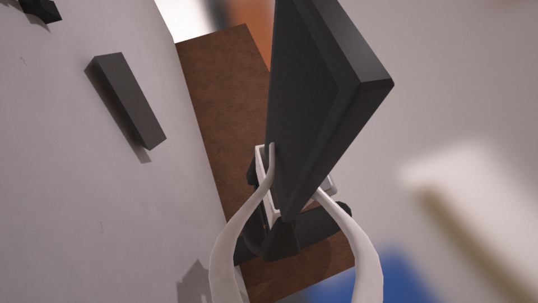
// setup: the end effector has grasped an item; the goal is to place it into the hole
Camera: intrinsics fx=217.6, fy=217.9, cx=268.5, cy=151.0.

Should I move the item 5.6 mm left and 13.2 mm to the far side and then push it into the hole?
No. Swing the item's back end 2.5 degrees left and 7.0 degrees to the far side, pivoting on its tip. Then make that move, and slide it straight in.
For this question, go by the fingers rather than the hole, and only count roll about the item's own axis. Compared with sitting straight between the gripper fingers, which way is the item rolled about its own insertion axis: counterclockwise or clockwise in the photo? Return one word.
counterclockwise
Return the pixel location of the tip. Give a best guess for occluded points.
(278, 182)
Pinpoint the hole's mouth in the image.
(272, 174)
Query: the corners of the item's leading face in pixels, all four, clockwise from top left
(265, 150), (273, 149), (292, 218), (283, 220)
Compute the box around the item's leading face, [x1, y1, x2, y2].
[265, 149, 292, 220]
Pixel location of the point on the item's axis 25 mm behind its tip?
(281, 168)
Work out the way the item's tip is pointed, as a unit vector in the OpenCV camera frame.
[-0.06, 0.49, 0.87]
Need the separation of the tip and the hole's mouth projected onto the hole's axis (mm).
12.1 mm
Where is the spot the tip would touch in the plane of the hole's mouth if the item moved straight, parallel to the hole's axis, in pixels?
(277, 189)
